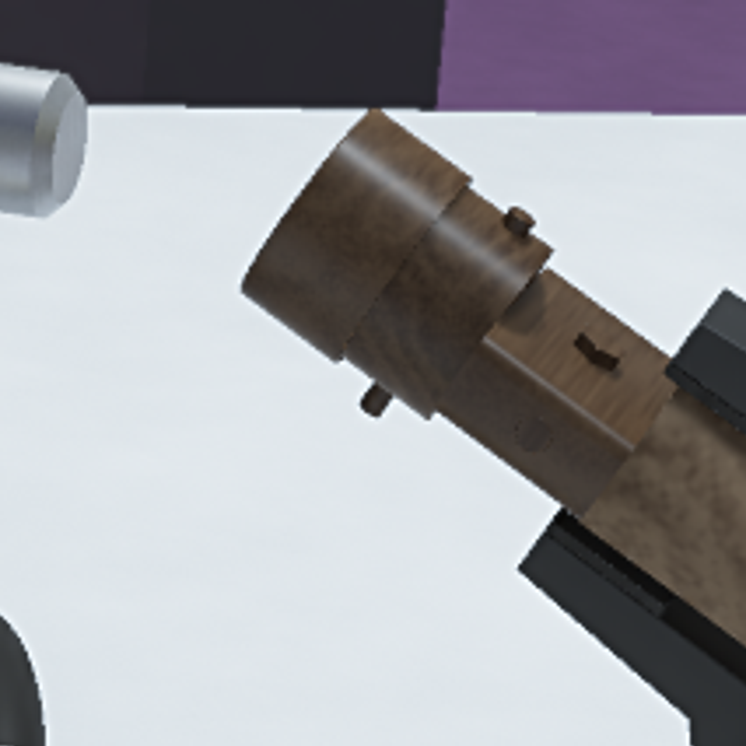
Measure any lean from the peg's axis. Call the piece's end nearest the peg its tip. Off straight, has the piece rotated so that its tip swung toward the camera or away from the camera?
Toward the camera
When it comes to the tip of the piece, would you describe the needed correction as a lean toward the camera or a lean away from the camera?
Away
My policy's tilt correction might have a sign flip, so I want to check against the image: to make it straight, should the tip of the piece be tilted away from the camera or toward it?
The tip should be tilted away from the camera.
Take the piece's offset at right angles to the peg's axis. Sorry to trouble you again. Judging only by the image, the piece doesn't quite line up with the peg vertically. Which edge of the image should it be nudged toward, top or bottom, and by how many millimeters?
Top, 1.6 mm
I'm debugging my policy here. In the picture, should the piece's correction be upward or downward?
Upward
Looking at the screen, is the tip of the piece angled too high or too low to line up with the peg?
Too high
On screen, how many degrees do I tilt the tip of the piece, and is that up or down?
27.7°, down
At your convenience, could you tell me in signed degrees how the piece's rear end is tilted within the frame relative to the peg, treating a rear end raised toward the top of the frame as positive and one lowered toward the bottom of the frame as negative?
-27.7°
